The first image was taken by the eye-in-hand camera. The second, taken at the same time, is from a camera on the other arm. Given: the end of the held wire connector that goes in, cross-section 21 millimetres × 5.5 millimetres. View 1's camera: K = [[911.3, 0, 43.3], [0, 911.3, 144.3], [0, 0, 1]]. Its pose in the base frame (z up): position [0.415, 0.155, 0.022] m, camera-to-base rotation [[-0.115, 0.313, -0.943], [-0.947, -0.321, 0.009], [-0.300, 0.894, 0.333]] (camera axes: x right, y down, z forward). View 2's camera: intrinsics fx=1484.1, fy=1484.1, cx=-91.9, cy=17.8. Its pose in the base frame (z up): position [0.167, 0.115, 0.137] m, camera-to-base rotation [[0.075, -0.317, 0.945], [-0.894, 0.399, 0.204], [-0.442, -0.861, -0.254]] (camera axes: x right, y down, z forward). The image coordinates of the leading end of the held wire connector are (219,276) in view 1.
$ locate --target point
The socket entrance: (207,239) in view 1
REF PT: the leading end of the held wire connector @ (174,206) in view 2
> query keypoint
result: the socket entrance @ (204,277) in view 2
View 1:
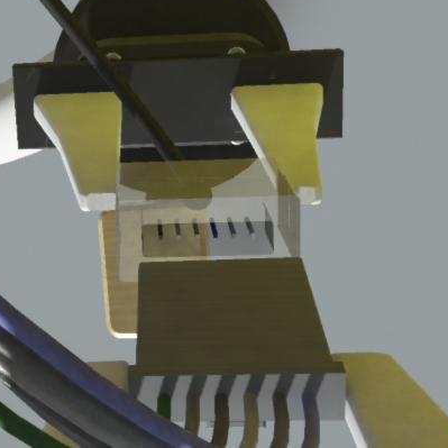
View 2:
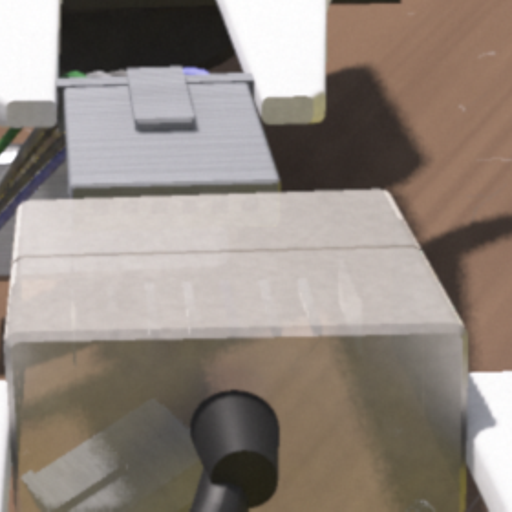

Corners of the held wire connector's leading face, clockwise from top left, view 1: (138,261), (302,255), (301,292), (140,297)
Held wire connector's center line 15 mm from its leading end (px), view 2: (161,138)
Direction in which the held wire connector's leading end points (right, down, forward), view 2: [-0.07, 0.39, -0.92]
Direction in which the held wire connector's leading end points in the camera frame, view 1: [0.11, -0.38, 0.92]
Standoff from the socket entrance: 29.3 mm
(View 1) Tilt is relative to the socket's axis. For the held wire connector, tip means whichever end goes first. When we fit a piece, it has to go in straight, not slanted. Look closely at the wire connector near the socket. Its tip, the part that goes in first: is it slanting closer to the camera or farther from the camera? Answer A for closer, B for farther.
A
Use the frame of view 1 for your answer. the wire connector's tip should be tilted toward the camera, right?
no
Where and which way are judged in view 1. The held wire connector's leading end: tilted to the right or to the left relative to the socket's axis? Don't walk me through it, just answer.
Right
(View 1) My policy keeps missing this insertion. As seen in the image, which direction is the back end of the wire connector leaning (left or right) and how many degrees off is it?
Left, 3 degrees
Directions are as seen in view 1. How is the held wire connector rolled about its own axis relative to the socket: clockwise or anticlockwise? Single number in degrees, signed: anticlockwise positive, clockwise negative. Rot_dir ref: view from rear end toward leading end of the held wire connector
1
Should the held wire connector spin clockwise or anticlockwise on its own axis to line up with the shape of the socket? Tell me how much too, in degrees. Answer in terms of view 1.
1° clockwise
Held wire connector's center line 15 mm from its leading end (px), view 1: (228,343)
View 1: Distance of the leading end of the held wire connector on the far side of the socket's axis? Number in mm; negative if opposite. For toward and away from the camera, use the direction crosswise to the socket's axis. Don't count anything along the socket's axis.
-5.5
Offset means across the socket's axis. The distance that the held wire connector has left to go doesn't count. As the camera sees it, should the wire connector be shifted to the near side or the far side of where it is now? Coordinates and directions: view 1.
the far side
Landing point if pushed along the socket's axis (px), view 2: (197,339)
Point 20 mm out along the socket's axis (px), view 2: (186,188)
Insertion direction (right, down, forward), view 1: [0.09, -0.24, 0.97]
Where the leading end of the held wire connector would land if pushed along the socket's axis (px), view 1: (202,207)
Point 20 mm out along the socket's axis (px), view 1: (218,287)
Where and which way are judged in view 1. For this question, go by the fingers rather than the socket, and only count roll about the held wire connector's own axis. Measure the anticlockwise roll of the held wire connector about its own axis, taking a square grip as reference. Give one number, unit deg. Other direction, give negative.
0
